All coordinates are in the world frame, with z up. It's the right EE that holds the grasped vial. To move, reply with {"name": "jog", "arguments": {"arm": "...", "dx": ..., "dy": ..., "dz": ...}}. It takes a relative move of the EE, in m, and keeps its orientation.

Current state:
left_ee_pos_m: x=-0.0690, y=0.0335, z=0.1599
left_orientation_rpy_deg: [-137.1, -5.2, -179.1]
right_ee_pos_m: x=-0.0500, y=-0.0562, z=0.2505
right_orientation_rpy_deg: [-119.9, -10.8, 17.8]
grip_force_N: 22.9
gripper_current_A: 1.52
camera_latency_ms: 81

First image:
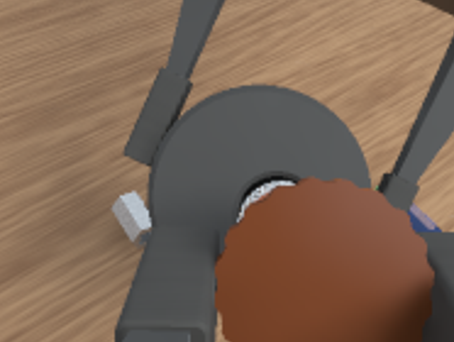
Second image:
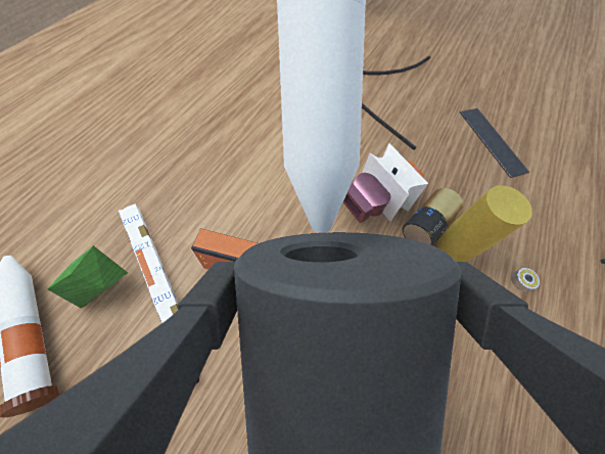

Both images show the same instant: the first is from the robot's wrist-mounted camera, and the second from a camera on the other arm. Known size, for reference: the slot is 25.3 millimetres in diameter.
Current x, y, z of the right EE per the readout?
x=-0.0500, y=-0.0562, z=0.2505
